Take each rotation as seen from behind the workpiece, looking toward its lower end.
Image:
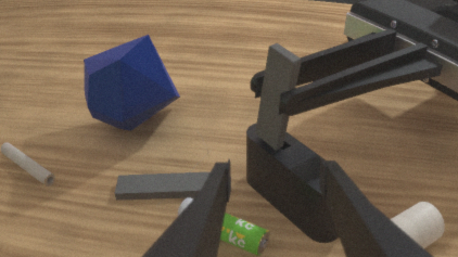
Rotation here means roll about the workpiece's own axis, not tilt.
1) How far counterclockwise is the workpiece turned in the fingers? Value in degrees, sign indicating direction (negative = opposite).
5
